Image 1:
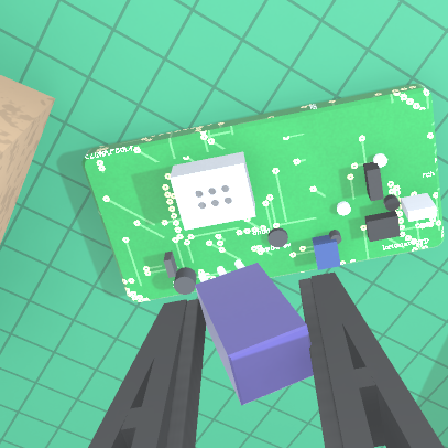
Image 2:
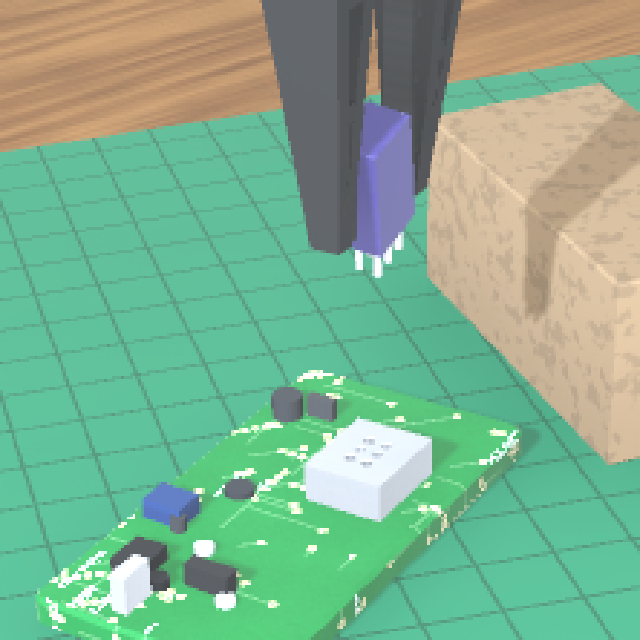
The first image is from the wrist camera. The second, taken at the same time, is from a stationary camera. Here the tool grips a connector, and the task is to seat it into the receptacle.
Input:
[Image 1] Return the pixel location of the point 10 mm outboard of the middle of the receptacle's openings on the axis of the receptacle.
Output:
(211,216)
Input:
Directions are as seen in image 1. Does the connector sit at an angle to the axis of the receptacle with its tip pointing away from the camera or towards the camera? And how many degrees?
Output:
away, 13°
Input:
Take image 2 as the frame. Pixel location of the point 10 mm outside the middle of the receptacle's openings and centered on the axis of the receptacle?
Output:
(367,405)
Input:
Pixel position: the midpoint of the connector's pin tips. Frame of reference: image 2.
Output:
(379,257)
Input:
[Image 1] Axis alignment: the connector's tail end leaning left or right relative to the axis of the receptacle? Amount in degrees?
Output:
right, 15°
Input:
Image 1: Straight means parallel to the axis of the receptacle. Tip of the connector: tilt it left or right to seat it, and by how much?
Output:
Right by 15°
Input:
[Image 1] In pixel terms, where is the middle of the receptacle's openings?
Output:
(213,197)
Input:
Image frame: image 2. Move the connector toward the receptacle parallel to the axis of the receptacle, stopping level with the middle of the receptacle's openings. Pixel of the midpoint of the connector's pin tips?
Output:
(380,471)
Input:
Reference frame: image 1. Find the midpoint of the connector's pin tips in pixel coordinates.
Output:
(222,277)
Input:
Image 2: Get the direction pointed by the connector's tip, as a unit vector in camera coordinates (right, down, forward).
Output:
[0.18, 0.61, 0.77]
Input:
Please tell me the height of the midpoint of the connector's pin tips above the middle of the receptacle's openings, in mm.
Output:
43.8 mm
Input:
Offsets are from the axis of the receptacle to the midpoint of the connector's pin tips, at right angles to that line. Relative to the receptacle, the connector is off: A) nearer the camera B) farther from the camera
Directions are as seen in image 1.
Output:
A
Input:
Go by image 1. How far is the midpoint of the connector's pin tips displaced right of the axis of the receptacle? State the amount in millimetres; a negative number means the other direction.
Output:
+3.1
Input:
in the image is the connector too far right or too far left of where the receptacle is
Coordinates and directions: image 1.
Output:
too far right
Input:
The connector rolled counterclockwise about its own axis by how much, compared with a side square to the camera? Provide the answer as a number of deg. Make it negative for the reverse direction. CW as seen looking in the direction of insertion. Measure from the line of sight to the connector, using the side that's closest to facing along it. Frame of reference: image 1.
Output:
-14
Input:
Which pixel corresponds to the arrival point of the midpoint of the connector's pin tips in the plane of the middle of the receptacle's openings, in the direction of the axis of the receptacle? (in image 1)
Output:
(227,175)
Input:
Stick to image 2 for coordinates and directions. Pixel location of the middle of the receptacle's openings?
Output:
(368,451)
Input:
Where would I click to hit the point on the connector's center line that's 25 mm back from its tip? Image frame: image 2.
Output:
(372,151)
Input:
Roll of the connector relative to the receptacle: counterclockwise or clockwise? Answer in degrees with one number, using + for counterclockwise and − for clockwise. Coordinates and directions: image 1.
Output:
0
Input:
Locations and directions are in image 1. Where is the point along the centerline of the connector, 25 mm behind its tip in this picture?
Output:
(263,347)
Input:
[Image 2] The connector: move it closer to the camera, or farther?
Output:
Farther
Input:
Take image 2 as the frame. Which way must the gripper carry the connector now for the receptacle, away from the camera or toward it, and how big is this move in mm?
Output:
Away from the camera, 6.9 mm.
